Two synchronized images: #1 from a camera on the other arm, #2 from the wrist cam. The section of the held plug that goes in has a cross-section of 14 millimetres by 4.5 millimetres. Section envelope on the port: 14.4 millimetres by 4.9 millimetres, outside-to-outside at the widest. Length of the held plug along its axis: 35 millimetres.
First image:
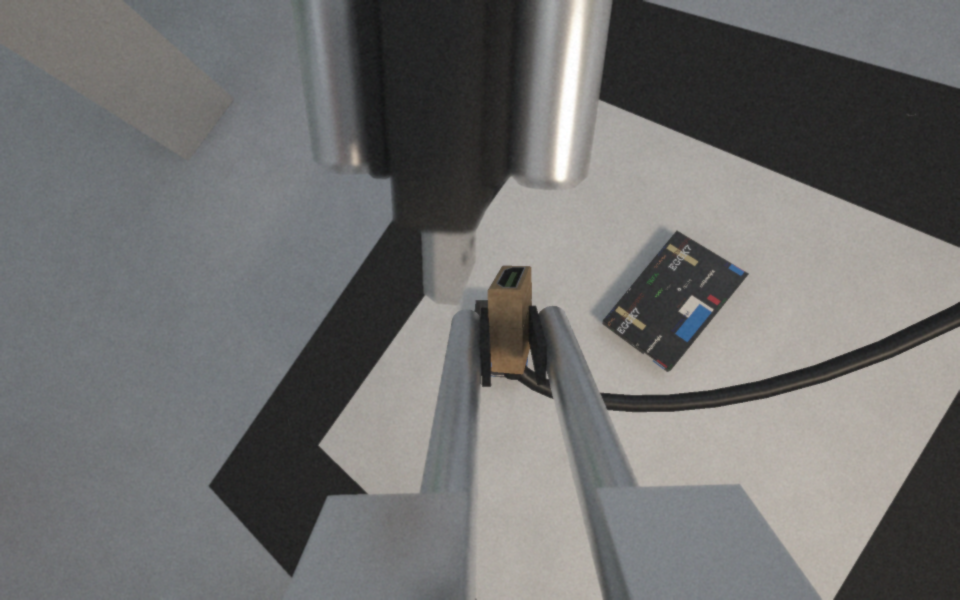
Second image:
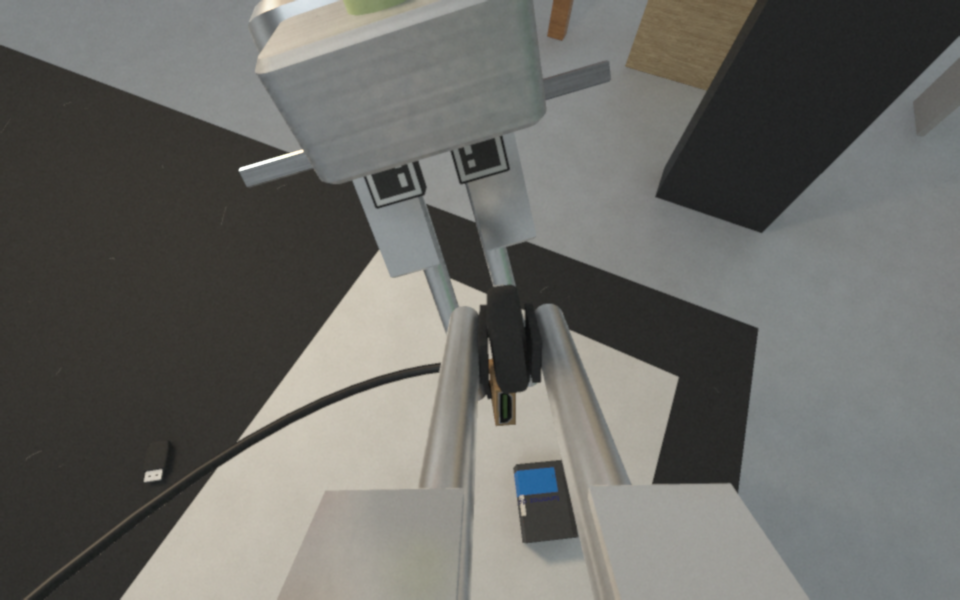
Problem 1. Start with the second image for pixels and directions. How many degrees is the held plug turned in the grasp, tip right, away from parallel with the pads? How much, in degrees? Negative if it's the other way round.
0
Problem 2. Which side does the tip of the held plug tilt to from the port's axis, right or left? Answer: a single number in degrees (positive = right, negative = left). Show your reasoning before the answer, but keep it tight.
Tip at (504, 305)
30 mm back along its center line: (509, 354)
If it were straight, that would be at (520, 354)
The difference has a component of 11.0 px left
At about 4.21 px/mm, that's 11.0 / 4.21 = 2.6 mm
Its back end leans asin(2.6 / 30) = 5° that way, so its tip points right
So: 5
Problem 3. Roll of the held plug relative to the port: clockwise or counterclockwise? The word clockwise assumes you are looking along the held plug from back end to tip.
Counterclockwise
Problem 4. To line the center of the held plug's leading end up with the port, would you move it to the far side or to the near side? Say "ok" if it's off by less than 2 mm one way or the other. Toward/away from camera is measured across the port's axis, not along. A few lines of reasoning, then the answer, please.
The second image: tip at (504, 305), port at (505, 408)
The first image: tip at (450, 280), port at (510, 276)
Let g be the gap along the axis, d the offset away from the second image's camera, and s the offset to the right in the second image
s ≈ 8.2 mm
In the second image it looks -29.6 mm out along the axis: 0.61 g + 0.79 d - 0.03 s = -29.6
In the first image it looks -0.3 mm out along the axis: 0.94 g + 0.35 d = -0.3
Solving: g = 19.0 mm, d = -51.8 mm
So: Far side
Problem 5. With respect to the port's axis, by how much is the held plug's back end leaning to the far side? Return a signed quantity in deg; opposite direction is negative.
-1
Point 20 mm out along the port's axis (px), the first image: (508, 198)
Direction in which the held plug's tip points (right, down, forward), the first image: [-0.03, 0.90, 0.44]
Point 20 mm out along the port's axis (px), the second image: (513, 442)
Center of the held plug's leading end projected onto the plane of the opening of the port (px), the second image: (497, 283)
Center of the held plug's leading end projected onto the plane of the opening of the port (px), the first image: (462, 404)
